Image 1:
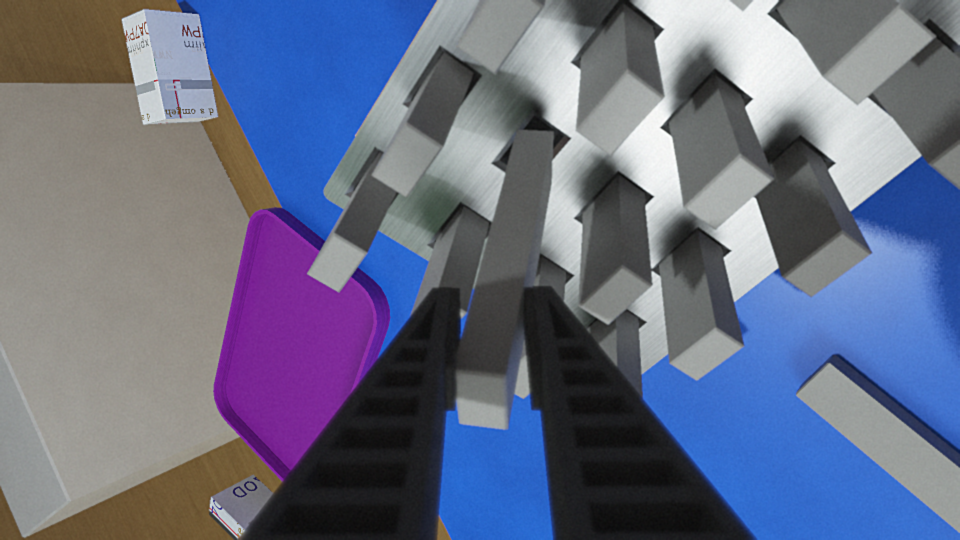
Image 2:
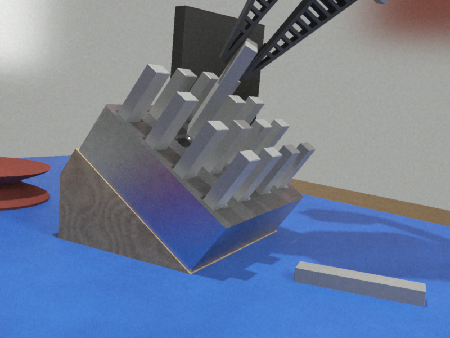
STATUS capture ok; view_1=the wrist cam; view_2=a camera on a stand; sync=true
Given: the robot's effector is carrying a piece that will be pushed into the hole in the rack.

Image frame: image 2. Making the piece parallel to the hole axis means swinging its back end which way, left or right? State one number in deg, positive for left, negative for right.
-1.1
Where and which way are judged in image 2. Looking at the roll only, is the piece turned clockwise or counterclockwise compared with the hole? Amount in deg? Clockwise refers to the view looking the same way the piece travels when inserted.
counterclockwise, 35.4°
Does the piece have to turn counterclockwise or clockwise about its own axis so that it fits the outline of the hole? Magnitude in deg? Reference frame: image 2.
clockwise, 35.4°
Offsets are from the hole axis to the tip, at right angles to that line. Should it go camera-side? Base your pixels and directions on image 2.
Yes.
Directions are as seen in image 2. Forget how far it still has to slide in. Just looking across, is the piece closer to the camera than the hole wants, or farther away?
farther away
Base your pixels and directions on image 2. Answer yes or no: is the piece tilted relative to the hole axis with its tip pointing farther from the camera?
yes
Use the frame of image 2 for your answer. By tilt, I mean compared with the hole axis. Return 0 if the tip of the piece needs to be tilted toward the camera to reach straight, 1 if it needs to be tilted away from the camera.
0
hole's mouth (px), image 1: (530, 150)
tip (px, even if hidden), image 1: (535, 156)
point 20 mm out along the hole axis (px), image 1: (524, 183)
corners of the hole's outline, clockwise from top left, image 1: (533, 117), (564, 139), (527, 182), (498, 162)
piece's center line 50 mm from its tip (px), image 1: (509, 272)
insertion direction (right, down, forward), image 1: [0.14, -0.60, 0.79]
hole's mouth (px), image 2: (184, 140)
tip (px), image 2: (192, 132)
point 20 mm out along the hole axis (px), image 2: (198, 121)
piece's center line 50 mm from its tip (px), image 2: (224, 84)
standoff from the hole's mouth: 8.7 mm
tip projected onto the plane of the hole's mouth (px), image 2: (187, 140)
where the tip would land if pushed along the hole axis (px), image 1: (537, 142)
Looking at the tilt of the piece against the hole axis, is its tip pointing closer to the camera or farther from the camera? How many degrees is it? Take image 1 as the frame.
closer, 6.2°
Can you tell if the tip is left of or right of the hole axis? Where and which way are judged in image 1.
right
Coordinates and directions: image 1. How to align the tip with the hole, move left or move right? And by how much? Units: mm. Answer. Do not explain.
left, 1.6 mm
